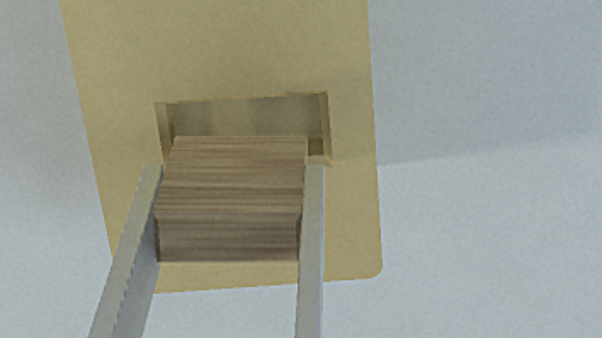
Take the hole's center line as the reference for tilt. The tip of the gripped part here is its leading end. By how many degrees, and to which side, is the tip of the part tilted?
2° to the right

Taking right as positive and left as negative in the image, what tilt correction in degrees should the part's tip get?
-2°

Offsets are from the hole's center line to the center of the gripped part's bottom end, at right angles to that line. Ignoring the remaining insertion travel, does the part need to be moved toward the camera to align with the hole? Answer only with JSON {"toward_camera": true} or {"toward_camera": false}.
{"toward_camera": true}

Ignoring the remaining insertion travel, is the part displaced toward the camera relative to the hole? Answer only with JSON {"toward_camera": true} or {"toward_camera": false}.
{"toward_camera": false}

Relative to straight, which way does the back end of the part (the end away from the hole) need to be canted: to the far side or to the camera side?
Far side

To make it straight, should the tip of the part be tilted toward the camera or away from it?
The tip should be tilted 5° toward the camera.

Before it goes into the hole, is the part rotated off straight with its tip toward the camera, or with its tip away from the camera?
It's rotated with its tip away from the camera.

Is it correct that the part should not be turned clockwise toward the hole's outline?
Yes

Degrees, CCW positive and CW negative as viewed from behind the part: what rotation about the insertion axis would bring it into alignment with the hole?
4°

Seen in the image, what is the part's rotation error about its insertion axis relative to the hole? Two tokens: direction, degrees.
clockwise 4
